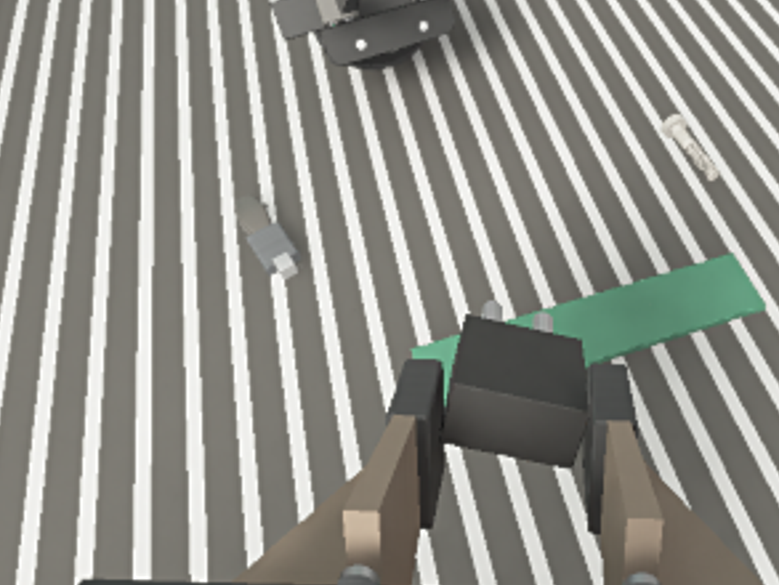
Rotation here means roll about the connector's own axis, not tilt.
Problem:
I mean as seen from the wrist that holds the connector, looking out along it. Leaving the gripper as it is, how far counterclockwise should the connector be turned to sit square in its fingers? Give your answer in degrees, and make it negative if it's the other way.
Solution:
13

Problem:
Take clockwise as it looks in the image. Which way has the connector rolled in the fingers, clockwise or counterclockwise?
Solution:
clockwise

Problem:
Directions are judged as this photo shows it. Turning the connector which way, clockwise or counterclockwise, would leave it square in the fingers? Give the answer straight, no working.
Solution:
counterclockwise
